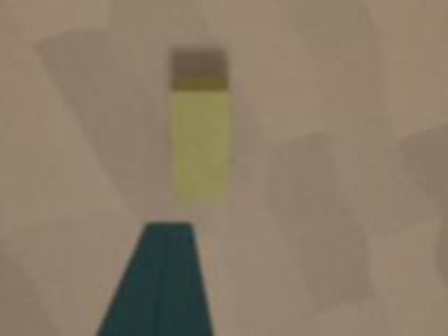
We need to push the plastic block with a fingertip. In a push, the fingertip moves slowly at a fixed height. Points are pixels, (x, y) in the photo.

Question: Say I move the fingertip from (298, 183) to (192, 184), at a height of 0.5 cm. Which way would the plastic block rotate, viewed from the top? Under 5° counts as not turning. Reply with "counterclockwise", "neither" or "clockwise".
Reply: clockwise
